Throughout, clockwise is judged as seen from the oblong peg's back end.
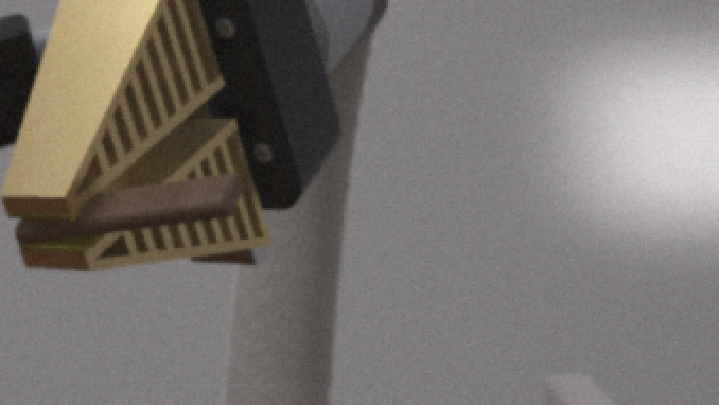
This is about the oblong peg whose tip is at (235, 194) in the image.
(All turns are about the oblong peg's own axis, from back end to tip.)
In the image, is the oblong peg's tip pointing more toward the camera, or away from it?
toward
